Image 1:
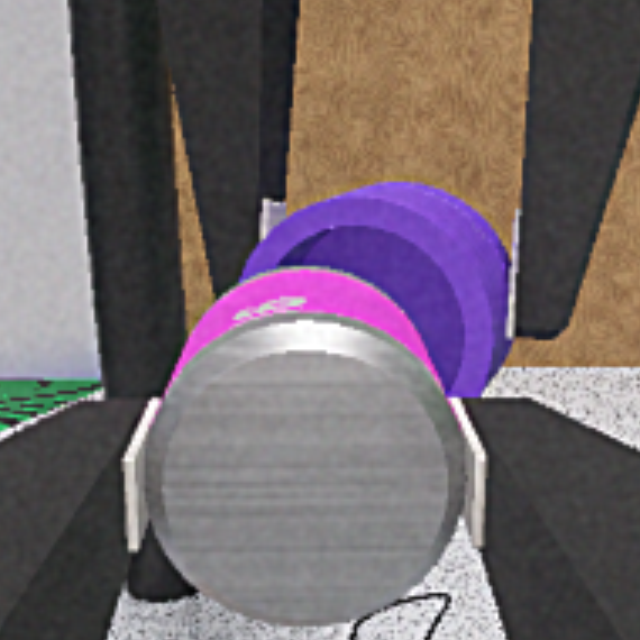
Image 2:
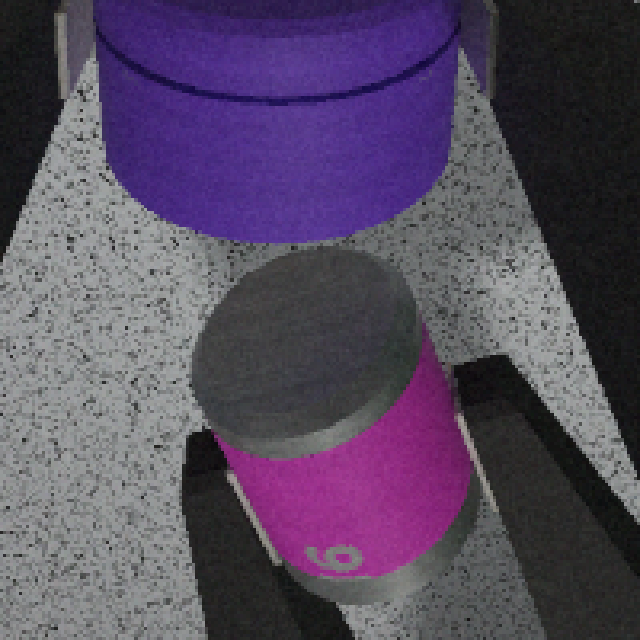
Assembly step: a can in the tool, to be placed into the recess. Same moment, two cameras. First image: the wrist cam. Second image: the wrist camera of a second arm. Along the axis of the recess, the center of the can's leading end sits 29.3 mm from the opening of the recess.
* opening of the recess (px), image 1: (358, 333)
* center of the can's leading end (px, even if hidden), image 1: (304, 386)
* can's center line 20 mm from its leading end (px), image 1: (305, 439)
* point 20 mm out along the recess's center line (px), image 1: (312, 367)
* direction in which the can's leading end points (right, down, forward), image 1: [-0.02, -0.26, 0.97]
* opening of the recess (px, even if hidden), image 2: (277, 125)
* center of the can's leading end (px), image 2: (295, 323)
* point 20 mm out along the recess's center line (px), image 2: (277, 263)
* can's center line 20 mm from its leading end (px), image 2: (346, 432)
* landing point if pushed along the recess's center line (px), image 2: (297, 126)
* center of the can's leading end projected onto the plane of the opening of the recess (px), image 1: (373, 333)
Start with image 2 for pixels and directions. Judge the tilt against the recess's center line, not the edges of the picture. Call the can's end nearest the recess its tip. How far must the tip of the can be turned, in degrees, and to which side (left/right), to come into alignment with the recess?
19.7 degrees, right
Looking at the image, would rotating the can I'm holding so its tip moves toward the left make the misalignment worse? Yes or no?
Yes
